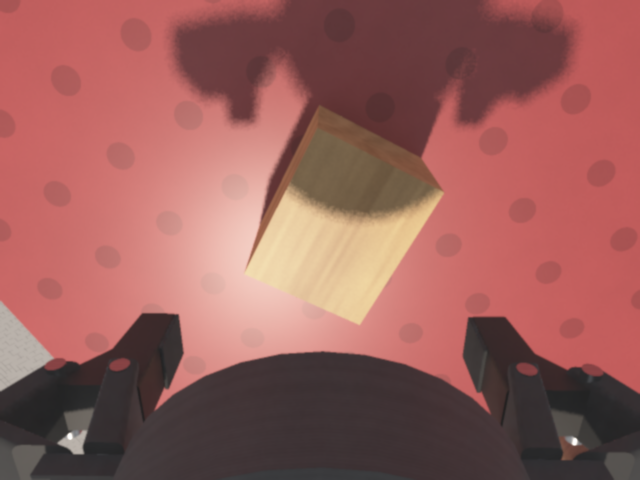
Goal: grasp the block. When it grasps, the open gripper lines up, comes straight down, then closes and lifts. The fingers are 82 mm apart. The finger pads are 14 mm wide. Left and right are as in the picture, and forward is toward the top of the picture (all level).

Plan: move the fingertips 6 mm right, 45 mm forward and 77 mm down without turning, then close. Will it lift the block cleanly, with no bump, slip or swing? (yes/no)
no
